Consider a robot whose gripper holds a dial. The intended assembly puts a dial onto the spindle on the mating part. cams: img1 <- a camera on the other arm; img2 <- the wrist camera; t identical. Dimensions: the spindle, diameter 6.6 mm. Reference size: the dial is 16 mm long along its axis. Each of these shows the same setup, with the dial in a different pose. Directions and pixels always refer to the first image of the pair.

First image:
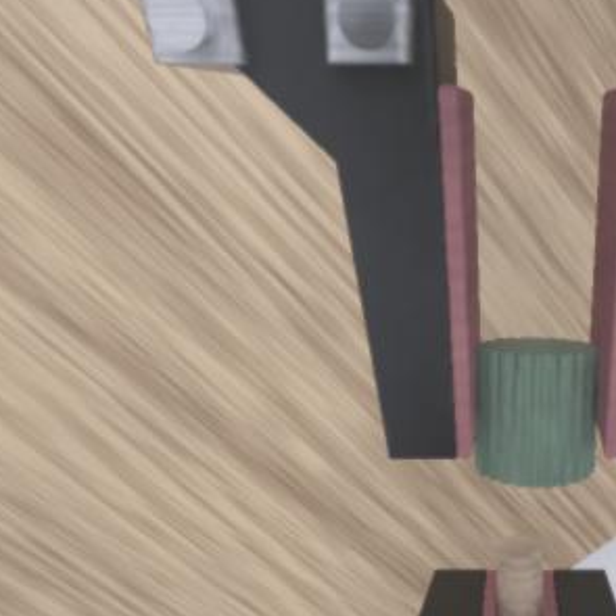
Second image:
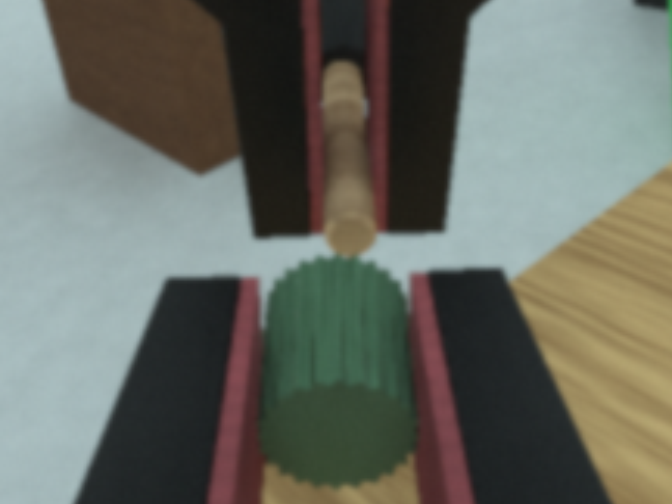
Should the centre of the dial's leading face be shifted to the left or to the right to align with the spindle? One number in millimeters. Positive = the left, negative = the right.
2
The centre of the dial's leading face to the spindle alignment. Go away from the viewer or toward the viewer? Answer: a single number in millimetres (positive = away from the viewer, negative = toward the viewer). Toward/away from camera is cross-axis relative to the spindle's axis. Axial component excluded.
-1
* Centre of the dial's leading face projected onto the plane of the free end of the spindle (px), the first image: (534, 543)

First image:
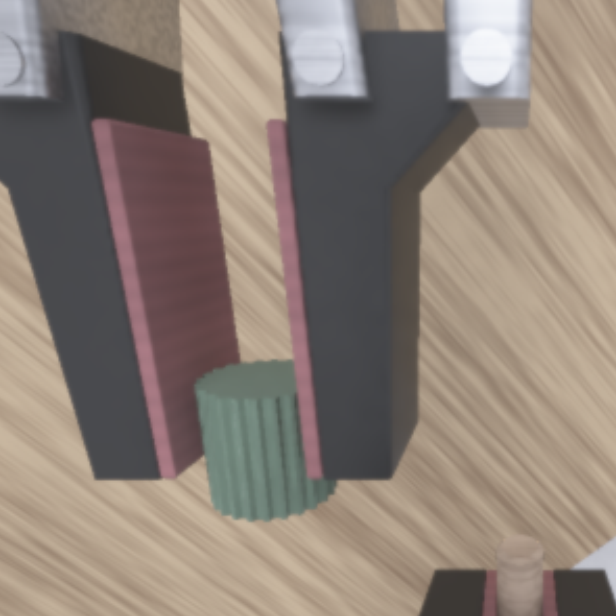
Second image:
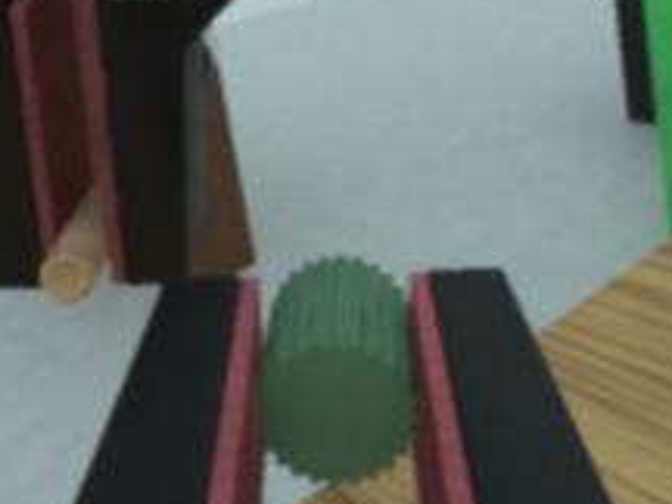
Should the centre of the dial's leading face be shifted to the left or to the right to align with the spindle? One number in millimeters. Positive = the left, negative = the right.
-32
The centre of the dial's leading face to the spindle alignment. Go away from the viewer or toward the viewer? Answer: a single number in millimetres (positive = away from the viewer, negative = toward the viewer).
-8
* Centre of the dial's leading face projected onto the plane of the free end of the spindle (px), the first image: (284, 541)

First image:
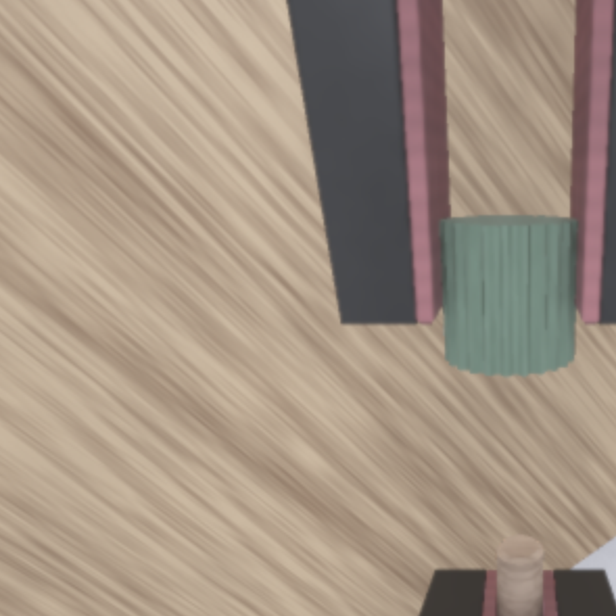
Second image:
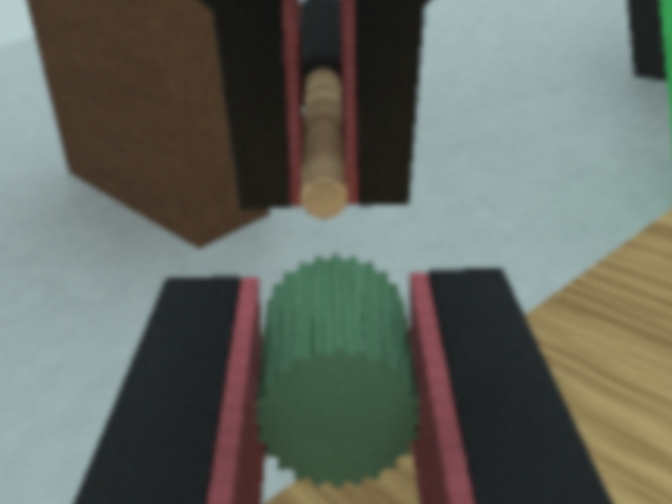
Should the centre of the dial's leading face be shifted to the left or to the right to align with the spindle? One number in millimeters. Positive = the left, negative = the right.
-1
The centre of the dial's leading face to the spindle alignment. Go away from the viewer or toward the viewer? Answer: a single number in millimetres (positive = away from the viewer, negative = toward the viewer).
0
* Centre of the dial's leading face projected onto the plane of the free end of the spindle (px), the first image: (511, 546)

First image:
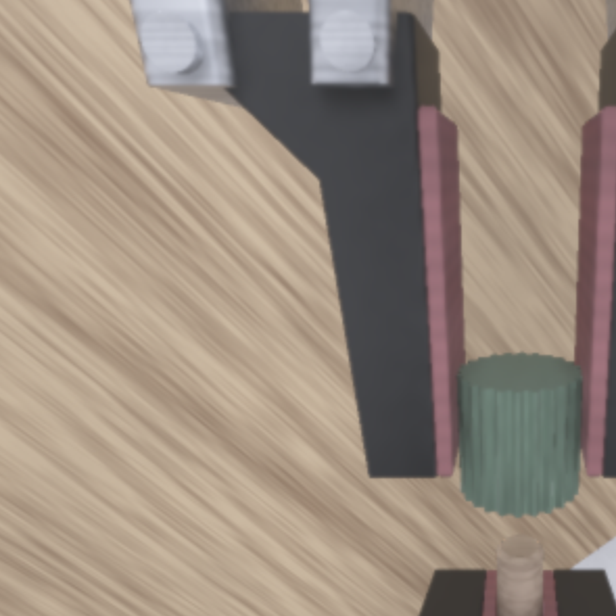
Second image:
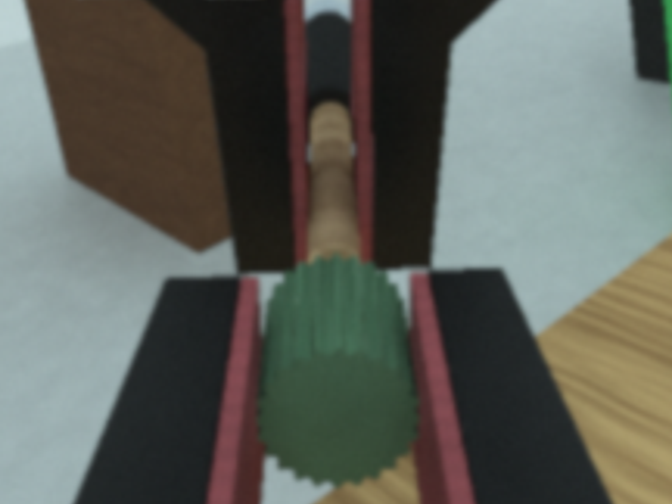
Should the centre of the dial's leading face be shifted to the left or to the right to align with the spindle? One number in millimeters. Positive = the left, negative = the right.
0
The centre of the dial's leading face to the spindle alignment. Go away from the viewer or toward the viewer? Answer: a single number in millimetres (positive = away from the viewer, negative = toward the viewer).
0
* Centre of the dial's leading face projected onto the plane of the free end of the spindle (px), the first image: (519, 545)
